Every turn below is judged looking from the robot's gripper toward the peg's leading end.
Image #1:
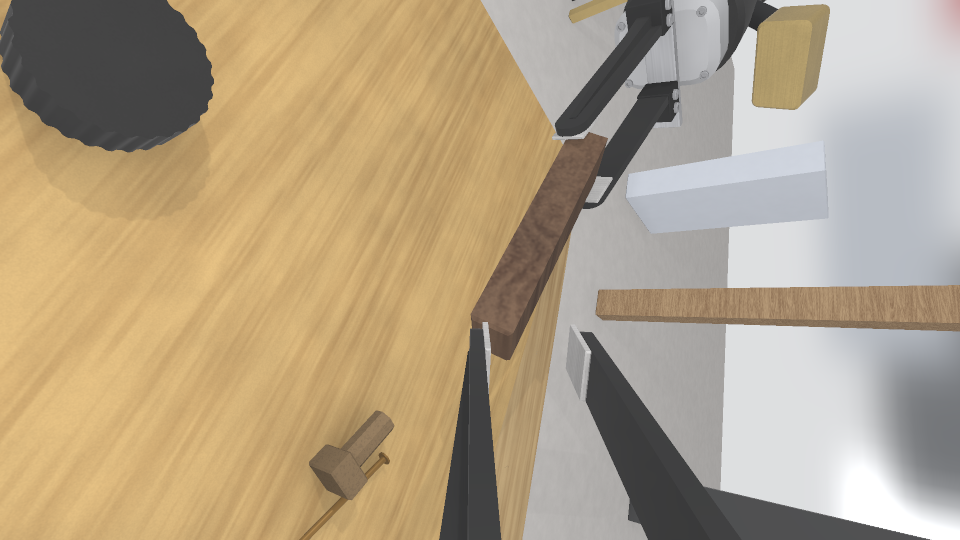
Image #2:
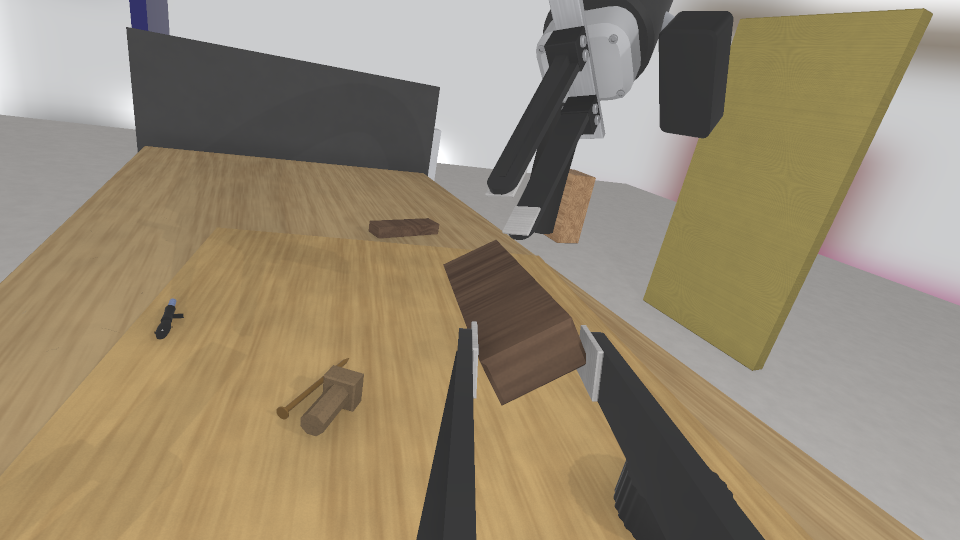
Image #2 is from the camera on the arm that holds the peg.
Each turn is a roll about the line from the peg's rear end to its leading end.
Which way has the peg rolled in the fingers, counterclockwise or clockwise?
counterclockwise
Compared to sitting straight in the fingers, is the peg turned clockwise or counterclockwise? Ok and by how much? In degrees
26 degrees counterclockwise
